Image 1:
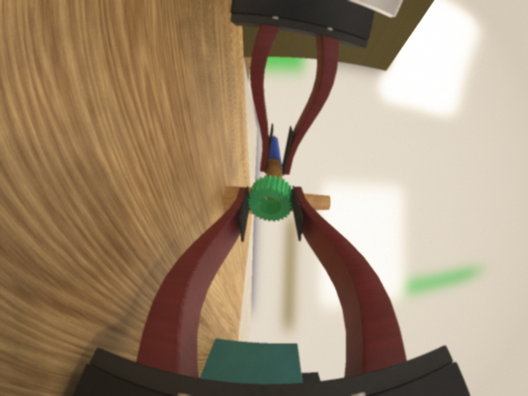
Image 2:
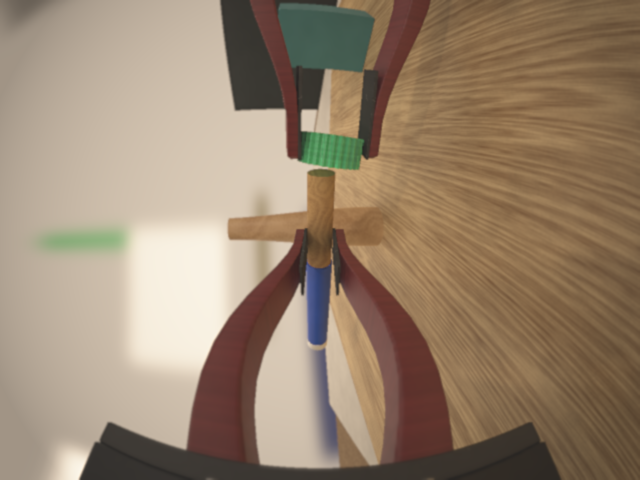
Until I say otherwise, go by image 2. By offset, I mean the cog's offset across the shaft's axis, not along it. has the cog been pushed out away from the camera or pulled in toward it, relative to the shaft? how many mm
pulled in toward the camera, 5 mm

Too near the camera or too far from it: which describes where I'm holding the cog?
Too near the camera.

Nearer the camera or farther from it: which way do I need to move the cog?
Farther from it.

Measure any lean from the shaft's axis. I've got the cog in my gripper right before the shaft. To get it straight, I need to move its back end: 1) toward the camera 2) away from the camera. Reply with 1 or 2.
1

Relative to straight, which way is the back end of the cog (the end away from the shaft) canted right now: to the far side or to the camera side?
Far side

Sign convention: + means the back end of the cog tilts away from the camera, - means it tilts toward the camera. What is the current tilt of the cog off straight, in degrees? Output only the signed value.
+10

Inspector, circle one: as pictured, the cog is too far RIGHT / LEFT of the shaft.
Right

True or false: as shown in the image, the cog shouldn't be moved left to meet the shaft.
False

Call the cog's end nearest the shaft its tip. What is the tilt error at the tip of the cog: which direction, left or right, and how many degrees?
Left, 6°

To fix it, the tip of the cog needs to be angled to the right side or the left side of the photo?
It needs to be angled to the right side.

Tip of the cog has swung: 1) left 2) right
1
